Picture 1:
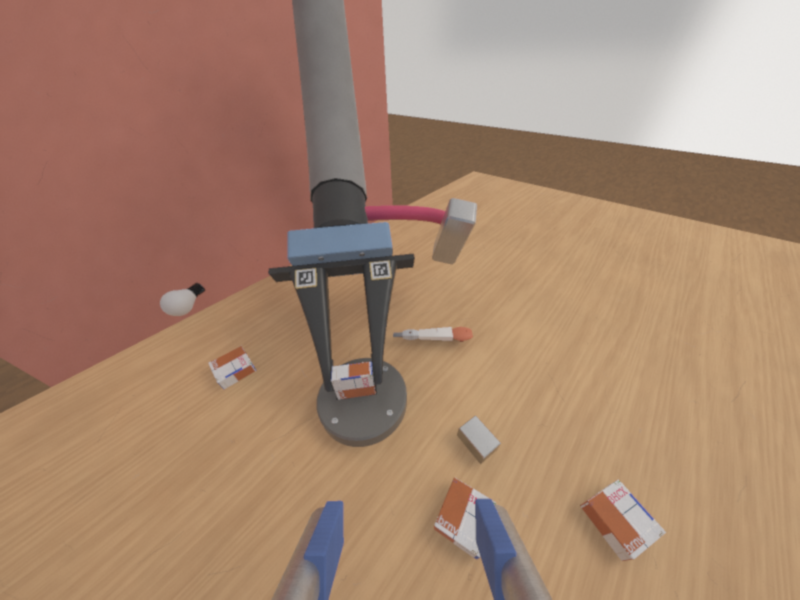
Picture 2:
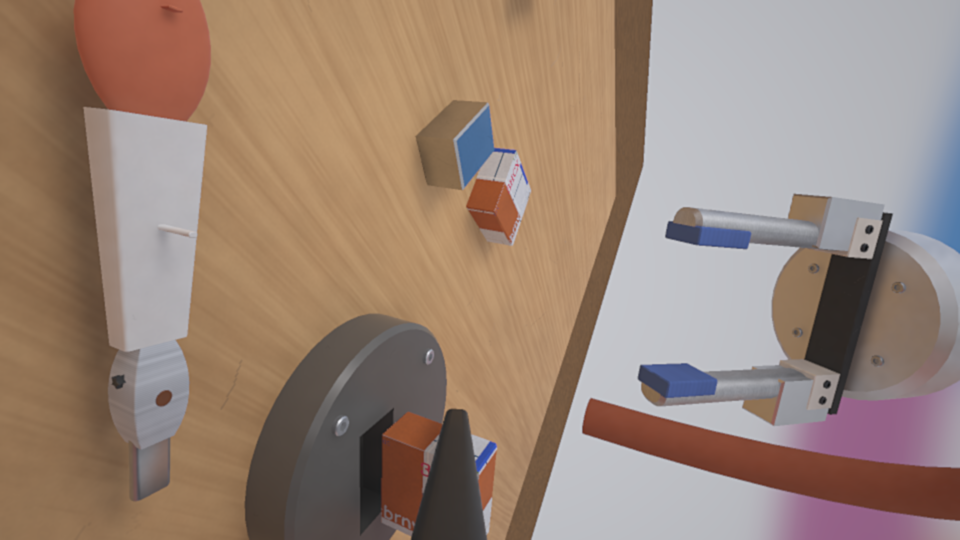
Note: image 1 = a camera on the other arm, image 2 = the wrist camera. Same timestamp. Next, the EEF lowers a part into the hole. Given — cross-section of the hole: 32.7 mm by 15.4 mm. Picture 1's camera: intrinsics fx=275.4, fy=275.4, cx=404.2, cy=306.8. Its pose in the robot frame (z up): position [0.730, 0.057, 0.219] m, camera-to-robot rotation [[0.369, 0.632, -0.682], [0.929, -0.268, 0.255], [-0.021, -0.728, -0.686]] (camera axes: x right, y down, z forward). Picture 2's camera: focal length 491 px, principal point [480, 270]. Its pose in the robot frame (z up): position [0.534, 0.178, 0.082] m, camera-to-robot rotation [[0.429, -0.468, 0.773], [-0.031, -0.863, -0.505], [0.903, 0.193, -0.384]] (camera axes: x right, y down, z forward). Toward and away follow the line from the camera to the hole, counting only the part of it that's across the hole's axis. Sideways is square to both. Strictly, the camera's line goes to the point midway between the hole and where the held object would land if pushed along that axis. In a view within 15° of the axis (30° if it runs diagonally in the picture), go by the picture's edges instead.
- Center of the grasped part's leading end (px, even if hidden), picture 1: [356, 390]
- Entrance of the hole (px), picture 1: [356, 388]
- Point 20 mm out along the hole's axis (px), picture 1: [353, 375]
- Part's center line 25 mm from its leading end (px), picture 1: [352, 373]
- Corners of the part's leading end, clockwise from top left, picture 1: [339, 386], [373, 382], [374, 394], [339, 399]
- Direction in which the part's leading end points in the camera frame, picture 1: [0.02, 0.73, 0.69]
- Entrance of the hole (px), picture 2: [377, 471]
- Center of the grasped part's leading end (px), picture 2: [393, 466]
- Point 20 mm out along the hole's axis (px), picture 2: [438, 497]
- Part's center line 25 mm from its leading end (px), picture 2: [471, 498]
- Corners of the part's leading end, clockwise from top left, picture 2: [382, 434], [405, 413], [403, 493], [381, 518]
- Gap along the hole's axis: 3 mm
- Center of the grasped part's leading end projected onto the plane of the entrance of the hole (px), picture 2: [384, 462]
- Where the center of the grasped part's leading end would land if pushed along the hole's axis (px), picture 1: [357, 392]
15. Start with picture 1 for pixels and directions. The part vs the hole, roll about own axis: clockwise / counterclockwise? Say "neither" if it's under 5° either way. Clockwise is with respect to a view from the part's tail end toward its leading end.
neither
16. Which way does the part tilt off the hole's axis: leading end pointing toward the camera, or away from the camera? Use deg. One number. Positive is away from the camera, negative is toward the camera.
0
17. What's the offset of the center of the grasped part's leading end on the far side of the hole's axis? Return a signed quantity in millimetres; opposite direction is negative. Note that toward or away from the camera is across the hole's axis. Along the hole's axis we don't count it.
-3
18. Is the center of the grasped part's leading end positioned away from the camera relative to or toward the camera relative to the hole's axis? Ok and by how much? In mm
Toward, 3 mm
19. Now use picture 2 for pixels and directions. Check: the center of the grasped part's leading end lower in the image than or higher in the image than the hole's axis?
Higher
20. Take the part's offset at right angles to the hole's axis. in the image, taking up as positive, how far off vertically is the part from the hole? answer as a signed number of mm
+3 mm
